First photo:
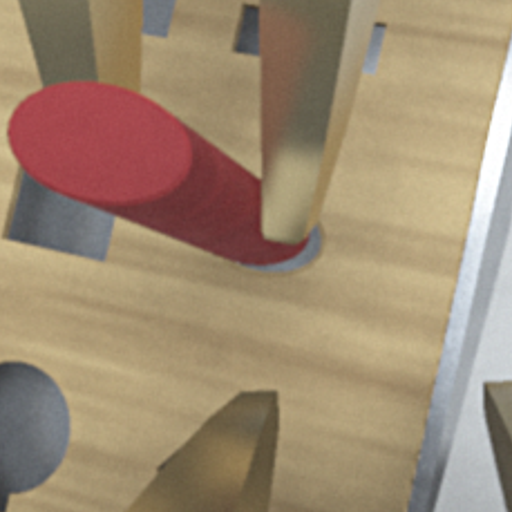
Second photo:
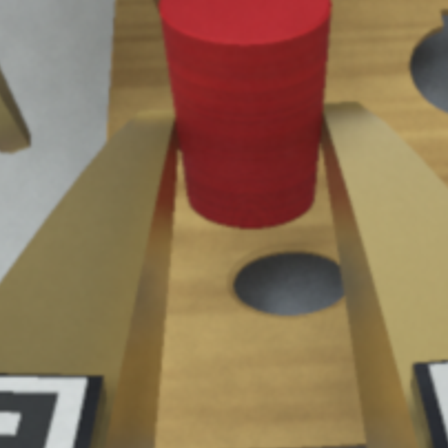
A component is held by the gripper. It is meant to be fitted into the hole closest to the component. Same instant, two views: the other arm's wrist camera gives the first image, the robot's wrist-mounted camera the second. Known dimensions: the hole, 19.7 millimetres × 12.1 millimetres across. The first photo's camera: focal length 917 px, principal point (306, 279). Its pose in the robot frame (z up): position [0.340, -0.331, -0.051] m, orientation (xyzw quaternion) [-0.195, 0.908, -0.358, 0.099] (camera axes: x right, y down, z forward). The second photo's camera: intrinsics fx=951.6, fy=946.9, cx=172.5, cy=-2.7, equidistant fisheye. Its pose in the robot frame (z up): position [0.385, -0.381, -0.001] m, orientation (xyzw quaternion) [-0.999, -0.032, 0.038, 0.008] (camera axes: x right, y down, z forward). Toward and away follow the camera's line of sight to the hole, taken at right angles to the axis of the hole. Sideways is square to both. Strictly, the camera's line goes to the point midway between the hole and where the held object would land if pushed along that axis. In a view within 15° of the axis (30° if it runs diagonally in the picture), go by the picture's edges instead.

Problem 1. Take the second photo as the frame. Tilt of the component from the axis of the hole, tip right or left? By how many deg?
0°
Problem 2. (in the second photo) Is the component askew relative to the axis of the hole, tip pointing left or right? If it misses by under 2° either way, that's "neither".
neither
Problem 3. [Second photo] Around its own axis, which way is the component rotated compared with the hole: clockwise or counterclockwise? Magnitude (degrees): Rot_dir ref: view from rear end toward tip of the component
Clockwise, 3°
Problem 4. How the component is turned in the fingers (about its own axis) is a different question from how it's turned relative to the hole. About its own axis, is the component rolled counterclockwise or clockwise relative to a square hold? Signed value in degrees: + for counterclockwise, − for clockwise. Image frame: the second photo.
-3
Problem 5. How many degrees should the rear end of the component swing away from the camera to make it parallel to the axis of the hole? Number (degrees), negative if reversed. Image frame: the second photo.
+1
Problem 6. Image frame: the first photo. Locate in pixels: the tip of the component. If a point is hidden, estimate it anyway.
(246, 223)
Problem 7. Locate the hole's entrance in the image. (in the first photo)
(262, 233)
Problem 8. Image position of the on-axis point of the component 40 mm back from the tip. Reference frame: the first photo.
(113, 152)
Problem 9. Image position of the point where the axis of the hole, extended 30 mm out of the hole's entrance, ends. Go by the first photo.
(199, 202)
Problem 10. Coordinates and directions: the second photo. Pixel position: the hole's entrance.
(291, 280)
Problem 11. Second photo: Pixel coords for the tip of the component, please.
(251, 197)
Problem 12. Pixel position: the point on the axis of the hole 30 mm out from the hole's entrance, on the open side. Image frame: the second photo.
(295, 194)
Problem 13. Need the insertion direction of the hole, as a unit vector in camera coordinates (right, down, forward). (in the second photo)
[0.09, 0.65, 0.75]
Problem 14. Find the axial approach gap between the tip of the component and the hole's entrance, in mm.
27.6 mm
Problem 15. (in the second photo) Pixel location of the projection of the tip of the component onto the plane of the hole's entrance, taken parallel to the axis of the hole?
(254, 274)
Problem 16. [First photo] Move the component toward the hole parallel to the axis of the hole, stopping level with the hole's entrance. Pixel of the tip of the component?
(296, 248)
